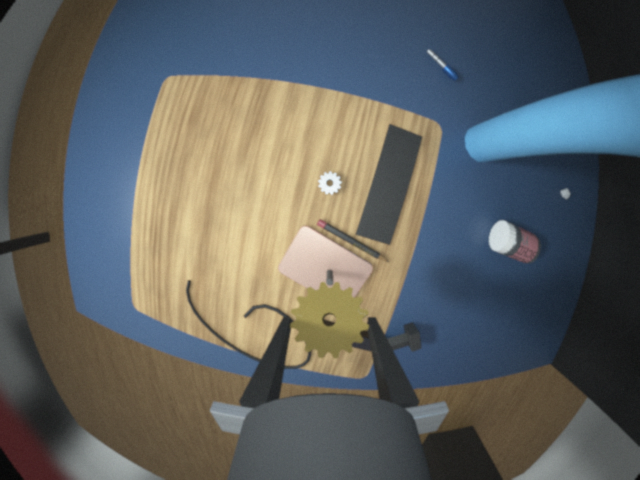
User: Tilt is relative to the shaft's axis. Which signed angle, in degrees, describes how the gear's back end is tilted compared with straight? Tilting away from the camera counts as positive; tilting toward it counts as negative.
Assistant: -34°

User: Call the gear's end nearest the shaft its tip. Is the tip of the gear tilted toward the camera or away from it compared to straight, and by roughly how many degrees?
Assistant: Away from the camera, 34°
